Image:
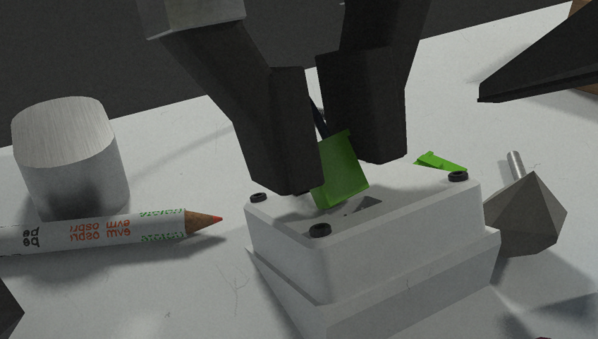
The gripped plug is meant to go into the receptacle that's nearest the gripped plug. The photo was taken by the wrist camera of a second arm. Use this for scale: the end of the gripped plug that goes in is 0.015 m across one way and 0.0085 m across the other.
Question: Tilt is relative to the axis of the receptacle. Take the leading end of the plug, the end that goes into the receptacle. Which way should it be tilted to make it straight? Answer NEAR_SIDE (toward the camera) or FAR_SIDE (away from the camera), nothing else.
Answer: FAR_SIDE
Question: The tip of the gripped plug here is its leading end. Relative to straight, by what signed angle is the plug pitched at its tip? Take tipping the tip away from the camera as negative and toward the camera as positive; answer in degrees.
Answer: +11°
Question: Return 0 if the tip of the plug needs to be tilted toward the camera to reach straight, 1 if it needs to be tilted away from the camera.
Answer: 1
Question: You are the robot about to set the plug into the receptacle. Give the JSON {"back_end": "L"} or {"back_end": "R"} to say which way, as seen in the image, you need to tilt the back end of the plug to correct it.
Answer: {"back_end": "R"}
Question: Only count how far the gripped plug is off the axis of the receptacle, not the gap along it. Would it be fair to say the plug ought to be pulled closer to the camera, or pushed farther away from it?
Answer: pulled
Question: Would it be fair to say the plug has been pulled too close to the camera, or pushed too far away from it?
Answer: pushed
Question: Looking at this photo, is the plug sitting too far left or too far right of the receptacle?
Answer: It's sitting too far left.
